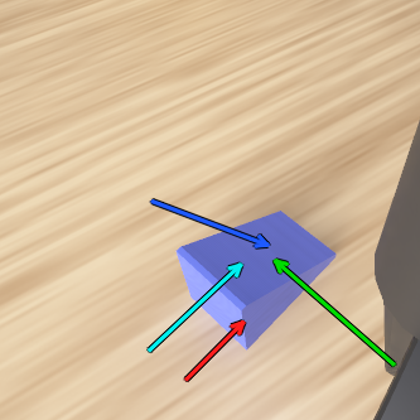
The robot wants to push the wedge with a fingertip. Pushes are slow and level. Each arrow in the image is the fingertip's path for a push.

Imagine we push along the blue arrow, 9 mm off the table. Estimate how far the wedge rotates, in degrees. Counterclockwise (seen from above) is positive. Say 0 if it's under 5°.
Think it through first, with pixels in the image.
The push goes from (152, 201) to (267, 244).
In the image, it goes mostly right.
The center of mass is at (251, 274).
The push's line passes above the center of mass.
Pushing right, above the center of mass, turns it clockwise.
Answer: -31
